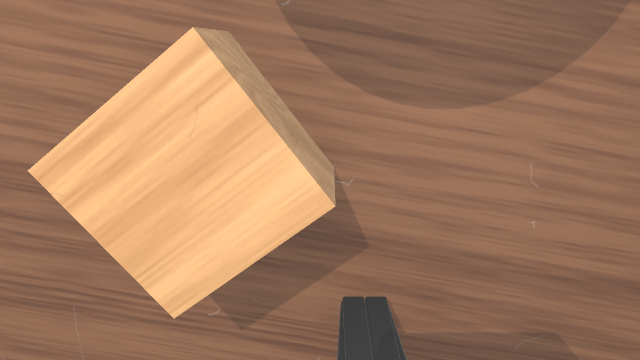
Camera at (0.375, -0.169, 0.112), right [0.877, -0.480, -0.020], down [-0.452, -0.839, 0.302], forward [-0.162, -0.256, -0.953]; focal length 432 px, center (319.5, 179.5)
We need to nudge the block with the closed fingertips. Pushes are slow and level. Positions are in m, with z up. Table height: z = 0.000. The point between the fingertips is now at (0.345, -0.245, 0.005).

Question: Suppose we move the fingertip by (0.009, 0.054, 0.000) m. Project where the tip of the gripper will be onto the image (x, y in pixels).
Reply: (300, 162)

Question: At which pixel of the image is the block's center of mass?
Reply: (202, 168)

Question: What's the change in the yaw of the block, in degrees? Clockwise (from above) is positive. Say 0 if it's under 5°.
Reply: -32
